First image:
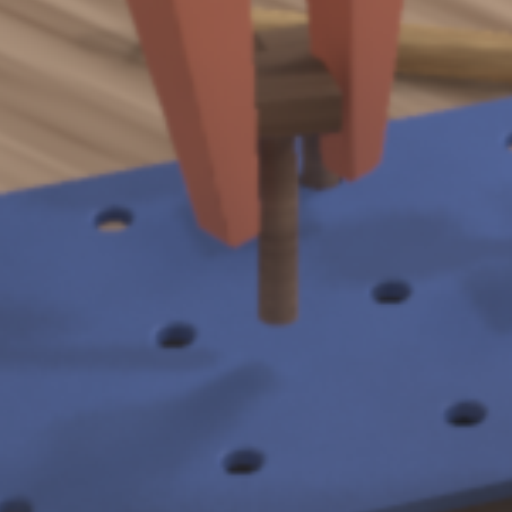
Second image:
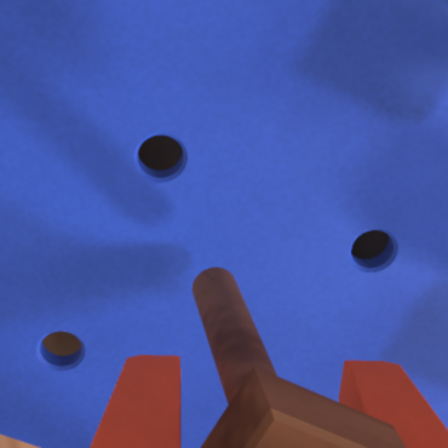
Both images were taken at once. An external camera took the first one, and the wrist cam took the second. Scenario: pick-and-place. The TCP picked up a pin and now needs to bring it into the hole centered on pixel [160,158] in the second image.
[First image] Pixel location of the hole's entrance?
(174, 334)
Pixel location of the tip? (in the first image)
(278, 316)
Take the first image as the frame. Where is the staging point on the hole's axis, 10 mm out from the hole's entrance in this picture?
(170, 275)
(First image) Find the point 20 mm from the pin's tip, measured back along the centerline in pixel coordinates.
(277, 187)
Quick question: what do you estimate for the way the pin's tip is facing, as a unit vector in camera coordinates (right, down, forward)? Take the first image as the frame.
[-0.07, 0.85, 0.52]
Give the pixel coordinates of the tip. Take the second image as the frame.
(214, 287)
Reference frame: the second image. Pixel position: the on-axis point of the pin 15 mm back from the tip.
(239, 355)
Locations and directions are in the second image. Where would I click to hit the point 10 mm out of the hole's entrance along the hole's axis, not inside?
(162, 191)
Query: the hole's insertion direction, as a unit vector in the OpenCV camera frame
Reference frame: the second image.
[-0.07, -0.37, 0.92]
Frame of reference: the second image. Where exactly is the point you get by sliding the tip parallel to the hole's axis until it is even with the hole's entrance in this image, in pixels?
(209, 259)
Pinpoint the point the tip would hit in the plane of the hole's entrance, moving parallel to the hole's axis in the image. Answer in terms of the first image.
(280, 357)
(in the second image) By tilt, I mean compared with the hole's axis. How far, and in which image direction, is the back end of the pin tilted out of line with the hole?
6° to the right
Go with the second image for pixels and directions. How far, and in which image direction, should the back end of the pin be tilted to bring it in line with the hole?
6° to the left
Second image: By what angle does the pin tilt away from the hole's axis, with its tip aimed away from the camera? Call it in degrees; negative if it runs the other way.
+2
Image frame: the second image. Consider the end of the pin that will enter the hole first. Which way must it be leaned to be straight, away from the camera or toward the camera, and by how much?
Toward the camera, 2°
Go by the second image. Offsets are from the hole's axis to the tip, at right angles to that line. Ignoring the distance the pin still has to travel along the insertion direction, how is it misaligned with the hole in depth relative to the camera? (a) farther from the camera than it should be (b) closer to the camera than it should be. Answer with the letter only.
a
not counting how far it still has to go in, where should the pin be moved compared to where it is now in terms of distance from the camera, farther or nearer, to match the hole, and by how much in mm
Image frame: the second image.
nearer, 15 mm
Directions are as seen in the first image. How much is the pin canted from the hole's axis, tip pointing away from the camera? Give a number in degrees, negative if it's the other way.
-6
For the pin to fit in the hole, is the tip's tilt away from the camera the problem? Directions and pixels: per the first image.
No
